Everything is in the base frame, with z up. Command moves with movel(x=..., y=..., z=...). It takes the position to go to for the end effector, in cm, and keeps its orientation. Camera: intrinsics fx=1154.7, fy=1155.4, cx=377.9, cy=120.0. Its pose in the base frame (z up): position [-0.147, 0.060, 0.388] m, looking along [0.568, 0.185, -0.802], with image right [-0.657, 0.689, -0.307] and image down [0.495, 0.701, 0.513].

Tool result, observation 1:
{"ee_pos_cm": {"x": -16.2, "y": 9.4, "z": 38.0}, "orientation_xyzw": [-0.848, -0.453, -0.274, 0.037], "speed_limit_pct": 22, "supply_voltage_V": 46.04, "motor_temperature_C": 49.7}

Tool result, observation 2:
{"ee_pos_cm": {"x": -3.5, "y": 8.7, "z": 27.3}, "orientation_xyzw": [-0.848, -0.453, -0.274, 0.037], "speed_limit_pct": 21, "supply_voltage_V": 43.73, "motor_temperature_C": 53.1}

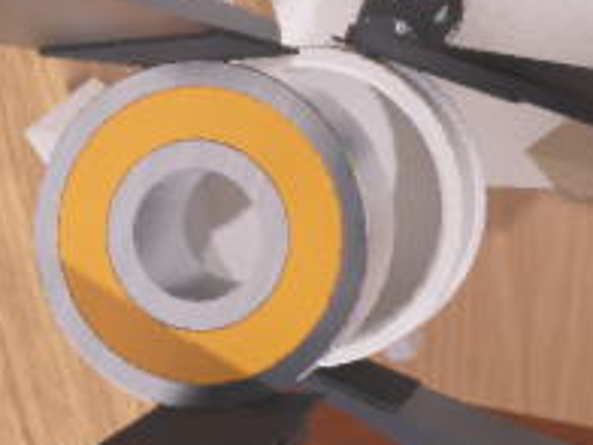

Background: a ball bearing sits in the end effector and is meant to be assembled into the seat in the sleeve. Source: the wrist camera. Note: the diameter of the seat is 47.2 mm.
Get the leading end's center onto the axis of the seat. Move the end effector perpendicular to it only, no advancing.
movel(x=-3.7, y=8.9, z=27.2)

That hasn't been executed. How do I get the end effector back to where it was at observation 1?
movel(x=-16.2, y=9.4, z=38.0)
